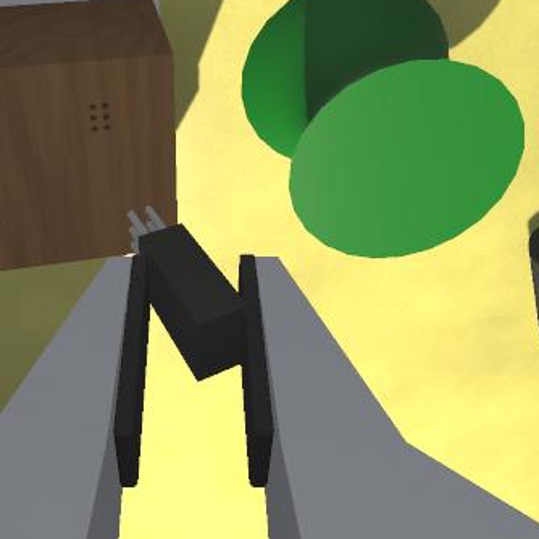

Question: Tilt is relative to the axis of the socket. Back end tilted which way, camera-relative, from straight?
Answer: Toward the camera.

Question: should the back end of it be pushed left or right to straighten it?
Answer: left

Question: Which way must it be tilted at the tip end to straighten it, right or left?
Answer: right

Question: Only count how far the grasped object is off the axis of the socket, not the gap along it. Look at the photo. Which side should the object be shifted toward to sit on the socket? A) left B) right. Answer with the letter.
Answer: A

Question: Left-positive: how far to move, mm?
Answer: 4.2 mm

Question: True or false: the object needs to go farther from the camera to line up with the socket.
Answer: True
